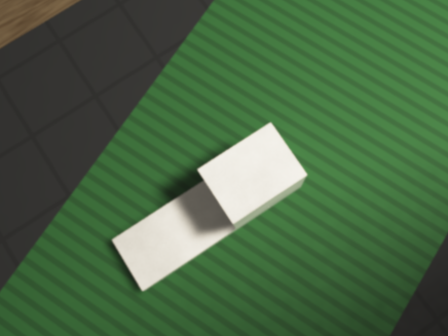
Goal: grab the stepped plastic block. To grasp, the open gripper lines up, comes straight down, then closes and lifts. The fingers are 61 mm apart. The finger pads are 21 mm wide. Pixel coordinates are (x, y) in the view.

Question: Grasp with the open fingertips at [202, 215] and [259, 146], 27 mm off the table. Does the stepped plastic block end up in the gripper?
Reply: No
